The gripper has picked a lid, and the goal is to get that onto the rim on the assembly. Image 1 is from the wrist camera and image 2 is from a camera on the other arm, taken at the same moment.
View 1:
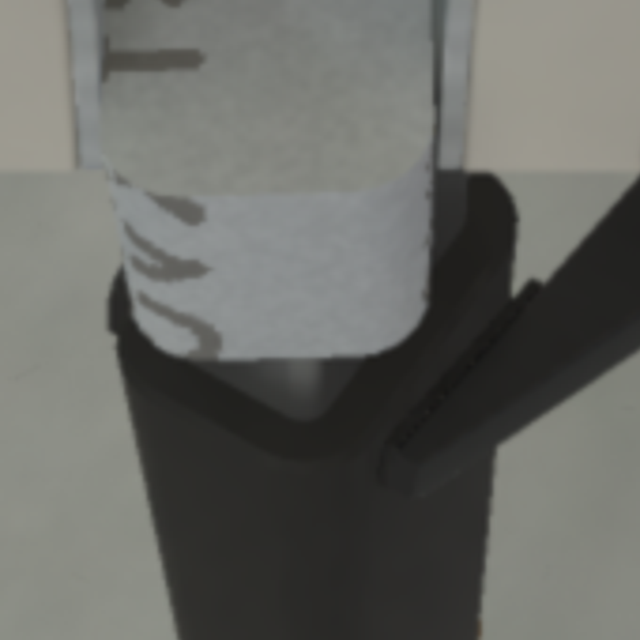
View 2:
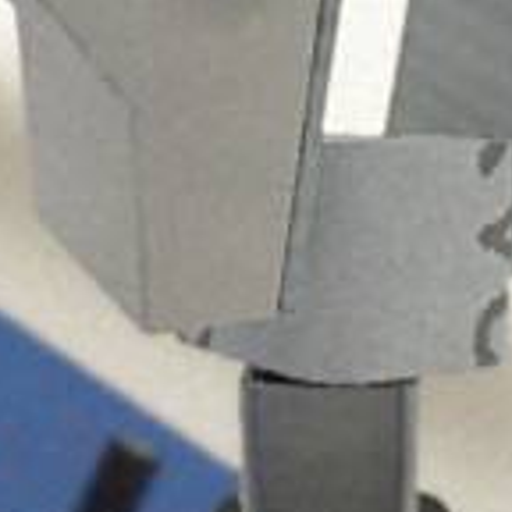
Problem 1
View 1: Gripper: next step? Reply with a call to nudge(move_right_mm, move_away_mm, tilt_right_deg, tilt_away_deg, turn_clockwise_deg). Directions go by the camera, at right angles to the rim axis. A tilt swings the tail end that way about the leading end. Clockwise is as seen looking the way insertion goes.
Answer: nudge(2.0, 2.2, 0, 0, 34)
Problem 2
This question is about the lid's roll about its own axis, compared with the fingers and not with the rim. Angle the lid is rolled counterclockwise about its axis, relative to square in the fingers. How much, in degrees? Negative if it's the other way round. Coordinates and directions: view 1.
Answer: -0.1
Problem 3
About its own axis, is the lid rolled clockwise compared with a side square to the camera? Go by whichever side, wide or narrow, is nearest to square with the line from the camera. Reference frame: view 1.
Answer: yes
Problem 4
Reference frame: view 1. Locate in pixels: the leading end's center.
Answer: [279, 180]
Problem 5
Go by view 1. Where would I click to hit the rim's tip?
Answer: [311, 147]
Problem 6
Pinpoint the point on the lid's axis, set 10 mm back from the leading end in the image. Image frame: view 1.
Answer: [271, 62]
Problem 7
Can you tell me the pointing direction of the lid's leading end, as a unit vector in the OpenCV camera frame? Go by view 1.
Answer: [0.05, 0.35, 0.94]
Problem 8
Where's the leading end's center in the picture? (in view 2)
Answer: [334, 350]
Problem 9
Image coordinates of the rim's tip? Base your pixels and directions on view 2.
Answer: [330, 359]
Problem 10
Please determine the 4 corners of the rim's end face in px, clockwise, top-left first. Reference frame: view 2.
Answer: [256, 336], [408, 336], [420, 387], [236, 387]
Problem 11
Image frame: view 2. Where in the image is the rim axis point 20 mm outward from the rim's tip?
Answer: [329, 63]
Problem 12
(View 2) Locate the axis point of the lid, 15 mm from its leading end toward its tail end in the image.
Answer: [334, 136]
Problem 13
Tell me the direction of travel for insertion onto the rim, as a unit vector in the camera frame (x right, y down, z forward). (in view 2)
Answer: [0.00, 0.96, 0.27]
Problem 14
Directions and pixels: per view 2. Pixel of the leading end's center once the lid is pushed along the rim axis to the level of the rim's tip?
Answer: [334, 352]
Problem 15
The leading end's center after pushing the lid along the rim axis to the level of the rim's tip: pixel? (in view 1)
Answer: [280, 181]
